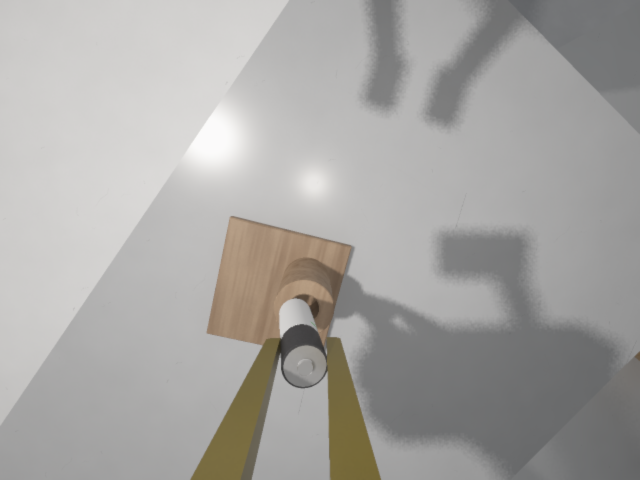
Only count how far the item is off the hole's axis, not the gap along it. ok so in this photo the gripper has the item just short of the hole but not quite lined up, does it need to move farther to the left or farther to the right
farther to the right
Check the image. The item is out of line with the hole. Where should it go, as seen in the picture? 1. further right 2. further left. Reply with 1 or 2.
1
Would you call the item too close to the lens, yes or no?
Yes
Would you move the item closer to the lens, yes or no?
No
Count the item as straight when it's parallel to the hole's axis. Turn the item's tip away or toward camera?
toward
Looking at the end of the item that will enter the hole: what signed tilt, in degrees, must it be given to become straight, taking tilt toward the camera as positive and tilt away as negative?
6°
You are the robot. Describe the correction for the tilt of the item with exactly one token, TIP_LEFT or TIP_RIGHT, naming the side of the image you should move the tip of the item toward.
TIP_RIGHT
